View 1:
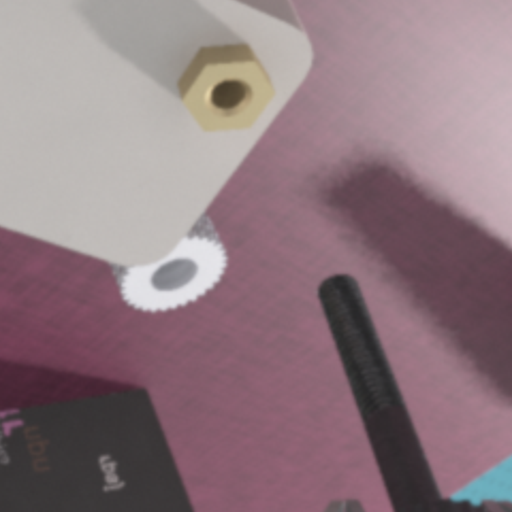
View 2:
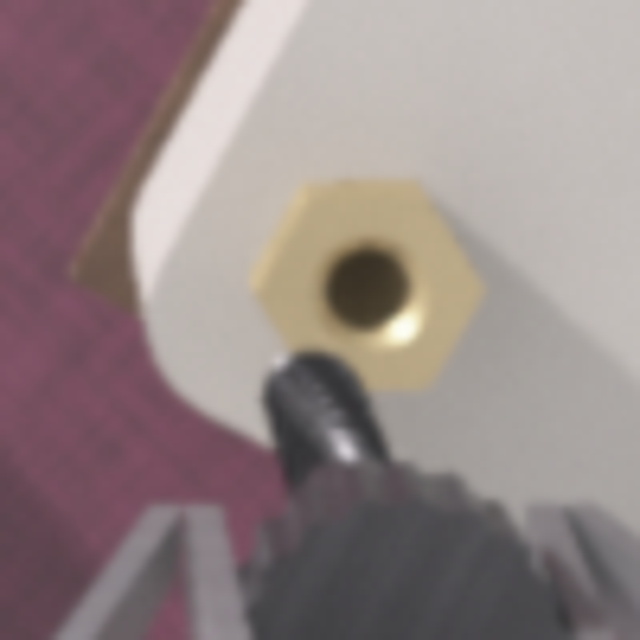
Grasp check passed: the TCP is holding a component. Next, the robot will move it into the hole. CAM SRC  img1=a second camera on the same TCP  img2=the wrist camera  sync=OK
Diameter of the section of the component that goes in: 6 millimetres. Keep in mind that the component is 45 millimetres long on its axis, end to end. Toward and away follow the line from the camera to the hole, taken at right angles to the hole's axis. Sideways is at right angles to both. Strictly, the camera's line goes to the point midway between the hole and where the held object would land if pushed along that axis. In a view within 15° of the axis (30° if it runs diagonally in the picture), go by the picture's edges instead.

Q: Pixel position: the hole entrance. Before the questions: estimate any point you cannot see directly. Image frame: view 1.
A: (228, 97)

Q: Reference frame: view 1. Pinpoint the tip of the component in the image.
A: (337, 287)

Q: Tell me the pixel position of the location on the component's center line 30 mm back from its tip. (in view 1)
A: (404, 468)

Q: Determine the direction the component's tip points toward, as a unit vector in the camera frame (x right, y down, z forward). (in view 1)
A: [-0.08, -0.61, 0.79]

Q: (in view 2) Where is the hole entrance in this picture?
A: (369, 293)

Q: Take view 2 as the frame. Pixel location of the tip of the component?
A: (312, 396)

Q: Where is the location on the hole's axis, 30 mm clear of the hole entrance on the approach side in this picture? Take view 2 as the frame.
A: (422, 401)

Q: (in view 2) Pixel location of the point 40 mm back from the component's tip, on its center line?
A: (392, 622)

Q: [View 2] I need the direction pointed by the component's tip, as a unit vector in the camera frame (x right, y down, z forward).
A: [0.09, -0.12, 0.99]

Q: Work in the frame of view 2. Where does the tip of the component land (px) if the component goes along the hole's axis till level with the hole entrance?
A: (259, 244)

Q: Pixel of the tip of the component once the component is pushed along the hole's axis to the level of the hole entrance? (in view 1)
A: (271, 111)

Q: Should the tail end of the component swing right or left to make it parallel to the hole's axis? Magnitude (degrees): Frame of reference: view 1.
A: 0°

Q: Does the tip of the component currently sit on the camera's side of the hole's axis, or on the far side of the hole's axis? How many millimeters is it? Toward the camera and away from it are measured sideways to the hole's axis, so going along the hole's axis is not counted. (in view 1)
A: Far side, 5.9 mm
